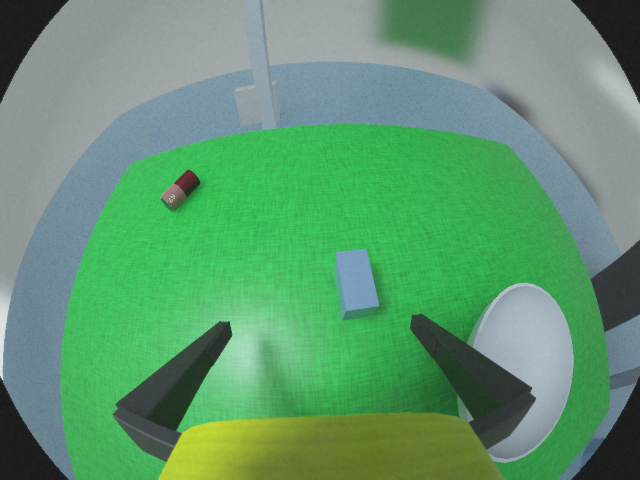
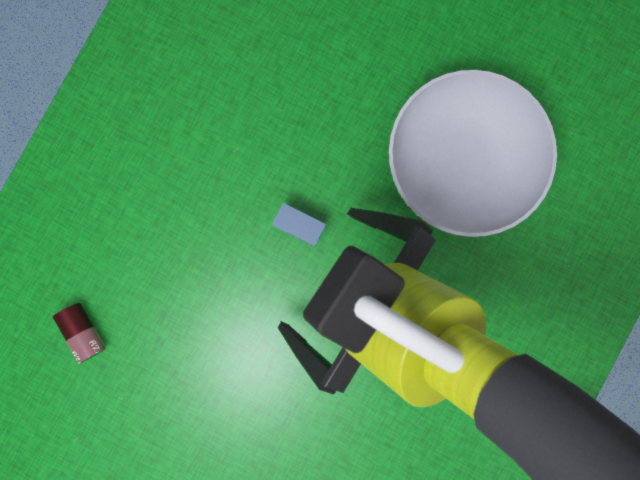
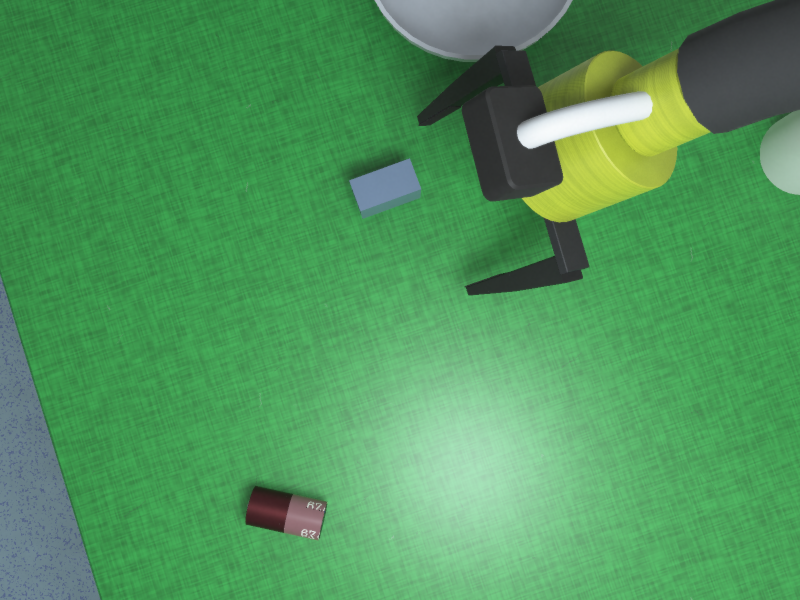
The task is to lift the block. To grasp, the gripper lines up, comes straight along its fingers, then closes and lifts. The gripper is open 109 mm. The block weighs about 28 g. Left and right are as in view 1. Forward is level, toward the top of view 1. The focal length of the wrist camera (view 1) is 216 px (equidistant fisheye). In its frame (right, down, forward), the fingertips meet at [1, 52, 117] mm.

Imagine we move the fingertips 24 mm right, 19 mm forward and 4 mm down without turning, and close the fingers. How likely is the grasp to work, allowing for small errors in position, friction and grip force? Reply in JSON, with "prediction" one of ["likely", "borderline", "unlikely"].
{"prediction": "borderline"}

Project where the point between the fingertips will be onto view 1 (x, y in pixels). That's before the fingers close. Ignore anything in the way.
[360, 299]

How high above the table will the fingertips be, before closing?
37 mm

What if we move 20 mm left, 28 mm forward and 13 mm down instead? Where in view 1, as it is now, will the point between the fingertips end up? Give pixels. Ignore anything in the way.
[292, 292]

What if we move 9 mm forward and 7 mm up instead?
[321, 312]

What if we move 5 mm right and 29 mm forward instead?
[329, 283]

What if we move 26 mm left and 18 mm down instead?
[282, 333]

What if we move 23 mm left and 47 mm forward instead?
[285, 258]

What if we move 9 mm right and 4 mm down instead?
[336, 330]

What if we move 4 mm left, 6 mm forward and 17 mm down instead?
[315, 324]
